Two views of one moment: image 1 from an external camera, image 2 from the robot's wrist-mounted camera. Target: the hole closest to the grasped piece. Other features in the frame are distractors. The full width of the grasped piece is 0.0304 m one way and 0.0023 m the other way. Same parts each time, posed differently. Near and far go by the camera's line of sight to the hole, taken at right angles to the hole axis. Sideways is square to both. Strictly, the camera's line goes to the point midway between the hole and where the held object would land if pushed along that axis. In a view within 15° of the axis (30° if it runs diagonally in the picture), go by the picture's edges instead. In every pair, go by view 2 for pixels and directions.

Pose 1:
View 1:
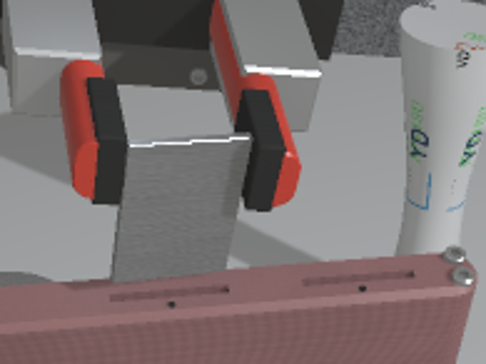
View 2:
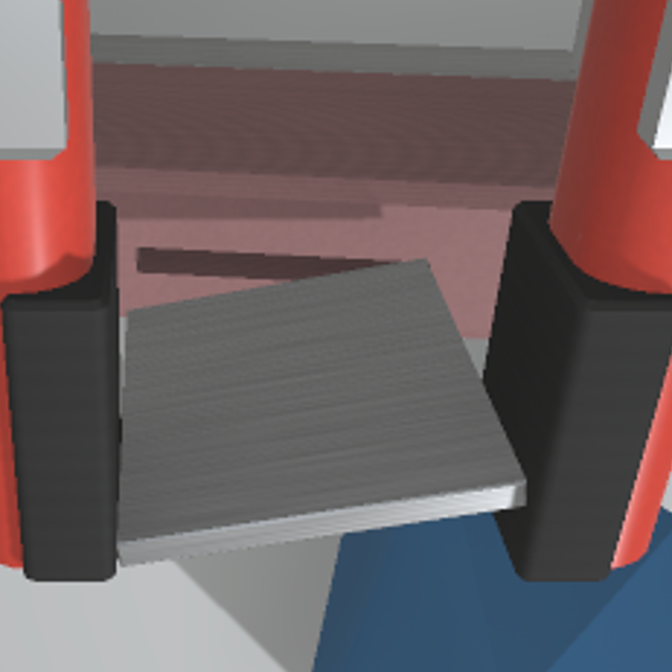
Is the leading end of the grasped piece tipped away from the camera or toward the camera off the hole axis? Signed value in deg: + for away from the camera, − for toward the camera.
1
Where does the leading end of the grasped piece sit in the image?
[275, 293]
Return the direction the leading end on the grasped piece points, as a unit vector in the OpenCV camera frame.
[0.00, -0.60, 0.80]
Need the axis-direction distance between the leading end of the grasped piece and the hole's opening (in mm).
6.5 mm

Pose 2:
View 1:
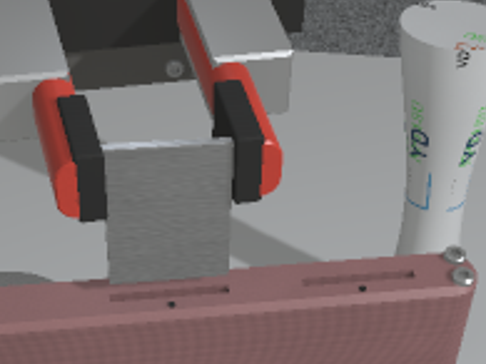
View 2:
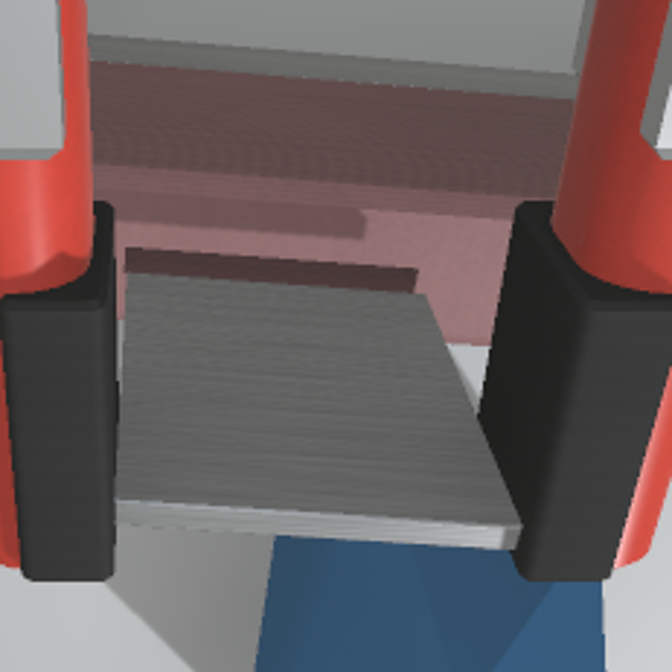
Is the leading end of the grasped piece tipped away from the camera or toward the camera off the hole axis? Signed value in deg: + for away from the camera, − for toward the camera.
0
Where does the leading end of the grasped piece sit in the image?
[275, 293]
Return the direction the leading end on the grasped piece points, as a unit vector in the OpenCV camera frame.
[0.00, -0.60, 0.80]
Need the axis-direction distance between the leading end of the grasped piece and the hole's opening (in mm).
5.6 mm

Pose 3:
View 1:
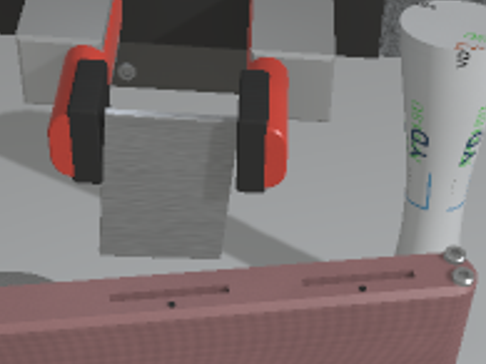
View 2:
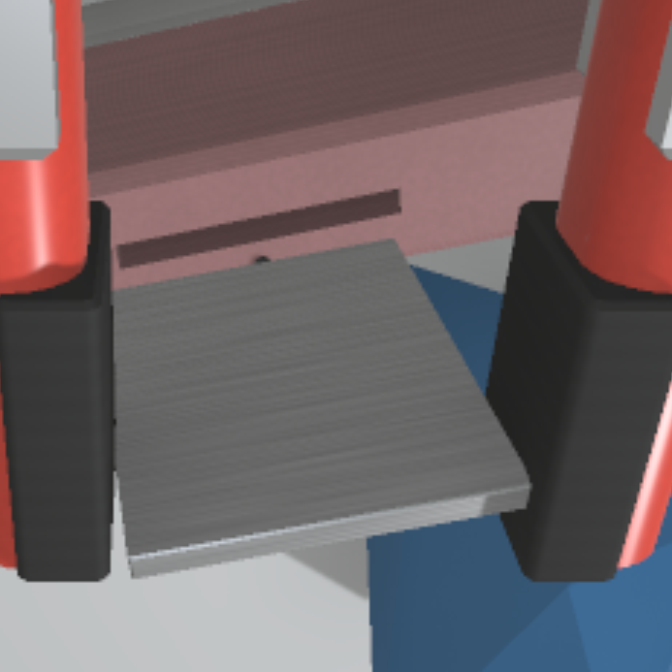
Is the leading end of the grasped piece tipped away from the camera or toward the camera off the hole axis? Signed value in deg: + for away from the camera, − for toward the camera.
0
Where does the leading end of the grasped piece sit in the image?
[244, 275]
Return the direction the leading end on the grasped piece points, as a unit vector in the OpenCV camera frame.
[-0.10, -0.65, 0.75]
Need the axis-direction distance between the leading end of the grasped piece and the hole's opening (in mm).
12.0 mm

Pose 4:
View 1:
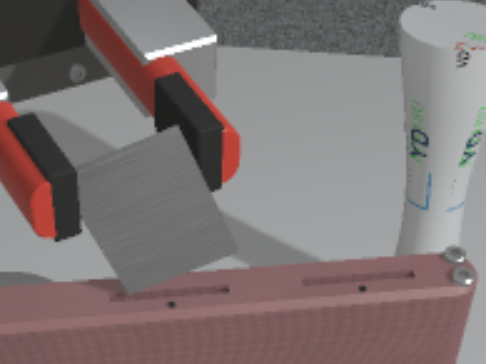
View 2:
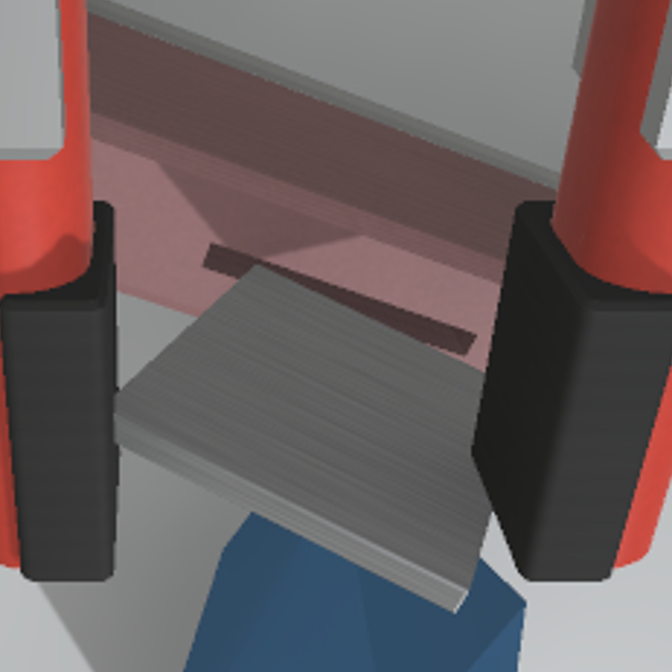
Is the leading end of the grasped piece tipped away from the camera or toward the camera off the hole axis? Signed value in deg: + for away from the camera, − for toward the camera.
14
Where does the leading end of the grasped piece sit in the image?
[385, 336]
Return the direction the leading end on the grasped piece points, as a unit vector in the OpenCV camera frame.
[0.35, -0.47, 0.81]
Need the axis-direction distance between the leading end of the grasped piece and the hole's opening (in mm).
6.8 mm

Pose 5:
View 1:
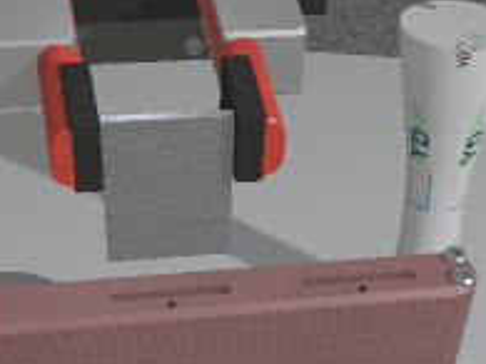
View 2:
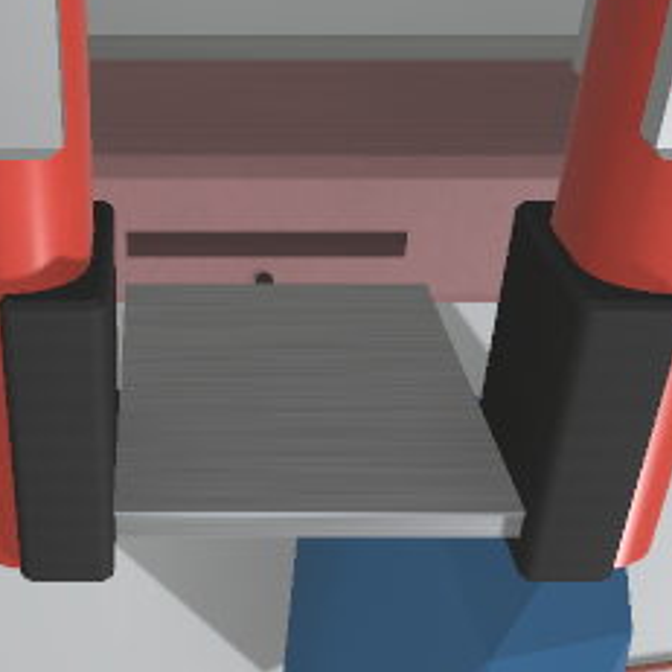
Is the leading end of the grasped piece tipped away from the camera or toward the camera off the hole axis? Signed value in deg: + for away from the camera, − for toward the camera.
0
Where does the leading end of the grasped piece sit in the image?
[275, 293]
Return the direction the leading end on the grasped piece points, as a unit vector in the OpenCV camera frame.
[0.00, -0.60, 0.80]
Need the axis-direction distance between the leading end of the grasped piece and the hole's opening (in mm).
13.1 mm
